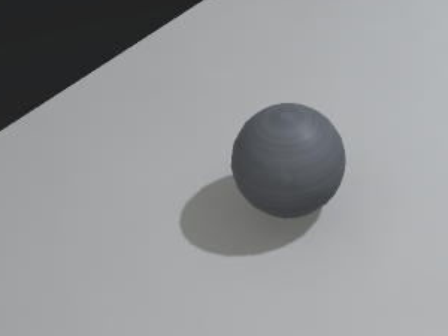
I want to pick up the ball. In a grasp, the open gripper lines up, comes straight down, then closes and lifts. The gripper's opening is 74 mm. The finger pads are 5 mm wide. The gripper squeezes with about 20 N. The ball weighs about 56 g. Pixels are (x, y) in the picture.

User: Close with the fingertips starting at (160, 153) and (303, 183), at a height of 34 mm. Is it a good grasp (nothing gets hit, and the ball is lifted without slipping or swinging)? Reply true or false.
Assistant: false
